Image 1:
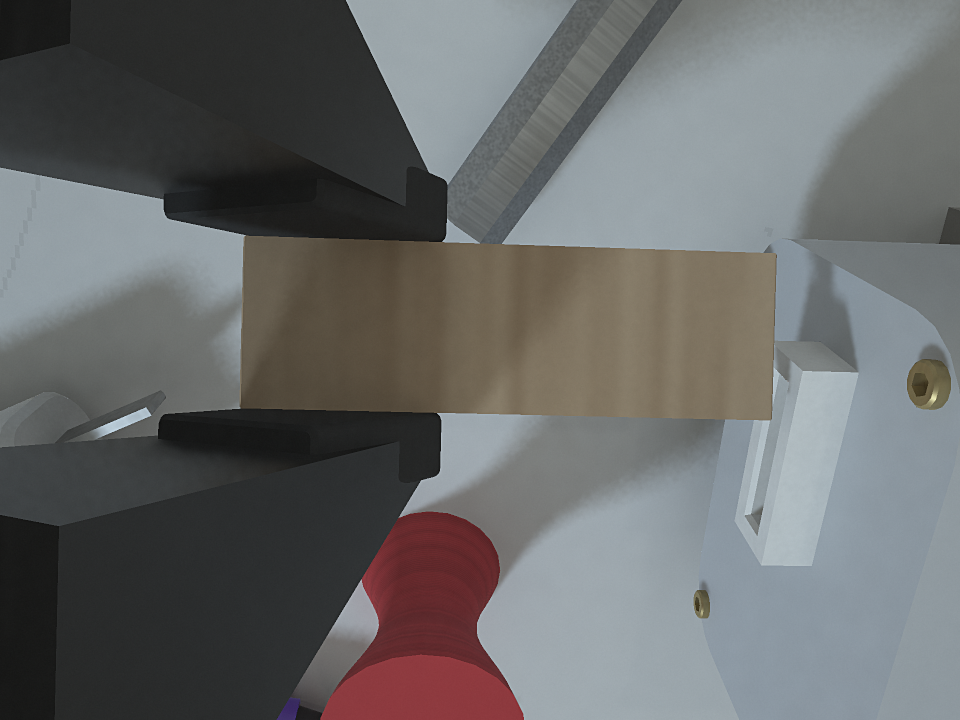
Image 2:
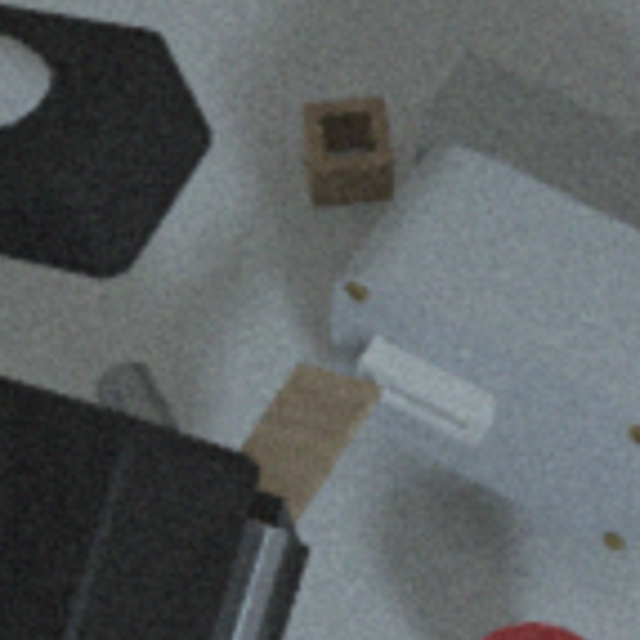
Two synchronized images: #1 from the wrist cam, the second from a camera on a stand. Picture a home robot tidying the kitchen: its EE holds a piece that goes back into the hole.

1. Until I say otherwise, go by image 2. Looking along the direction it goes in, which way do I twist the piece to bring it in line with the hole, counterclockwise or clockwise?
Twist it 21° clockwise.

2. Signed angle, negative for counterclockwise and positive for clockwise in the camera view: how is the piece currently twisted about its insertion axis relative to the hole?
-21°

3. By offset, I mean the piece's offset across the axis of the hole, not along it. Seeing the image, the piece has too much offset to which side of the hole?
The left

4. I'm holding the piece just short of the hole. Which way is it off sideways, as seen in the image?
Left.

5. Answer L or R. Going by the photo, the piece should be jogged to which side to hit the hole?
R
